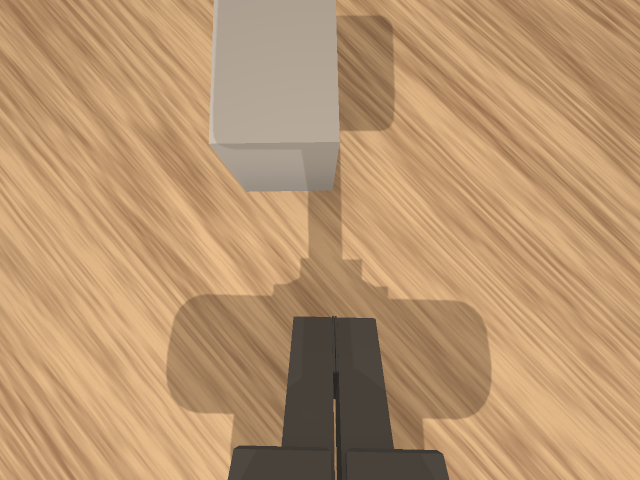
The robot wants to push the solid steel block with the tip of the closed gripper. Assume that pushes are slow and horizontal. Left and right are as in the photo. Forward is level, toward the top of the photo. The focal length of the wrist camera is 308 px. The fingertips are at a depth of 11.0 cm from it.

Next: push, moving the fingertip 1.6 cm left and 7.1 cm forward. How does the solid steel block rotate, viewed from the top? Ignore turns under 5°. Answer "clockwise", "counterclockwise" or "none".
none
